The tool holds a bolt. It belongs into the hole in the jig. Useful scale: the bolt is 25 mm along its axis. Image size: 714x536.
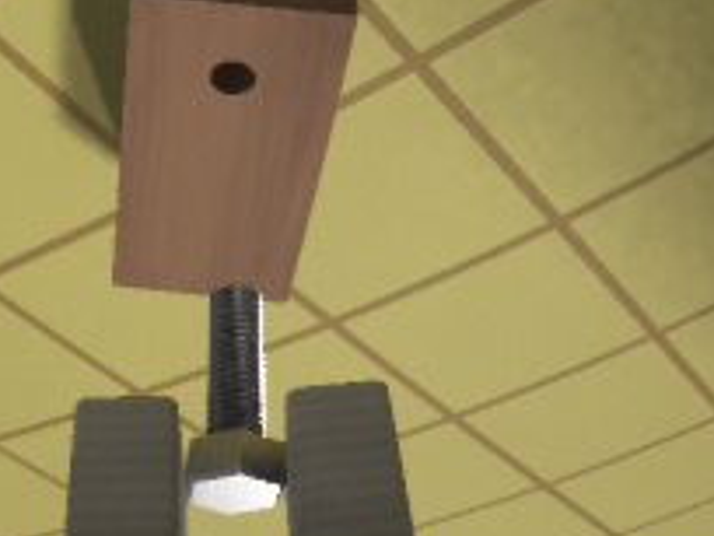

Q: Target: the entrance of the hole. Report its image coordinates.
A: (232, 78)
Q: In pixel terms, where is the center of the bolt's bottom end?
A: (235, 297)
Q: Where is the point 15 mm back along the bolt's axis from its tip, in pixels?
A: (235, 413)
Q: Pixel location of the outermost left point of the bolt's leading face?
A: (209, 296)
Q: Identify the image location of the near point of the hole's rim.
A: (233, 60)
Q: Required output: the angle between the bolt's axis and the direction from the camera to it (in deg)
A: 55
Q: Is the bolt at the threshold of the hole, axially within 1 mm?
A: No
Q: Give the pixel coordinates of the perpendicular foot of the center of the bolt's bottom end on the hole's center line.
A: (217, 302)
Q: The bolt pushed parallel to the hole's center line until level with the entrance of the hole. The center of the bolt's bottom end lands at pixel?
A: (247, 71)
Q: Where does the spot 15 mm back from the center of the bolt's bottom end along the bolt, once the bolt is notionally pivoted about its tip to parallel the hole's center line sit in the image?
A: (228, 412)
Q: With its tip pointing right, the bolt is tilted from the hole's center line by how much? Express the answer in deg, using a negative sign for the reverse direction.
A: -3
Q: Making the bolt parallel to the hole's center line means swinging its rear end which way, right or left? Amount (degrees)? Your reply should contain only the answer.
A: 3° left
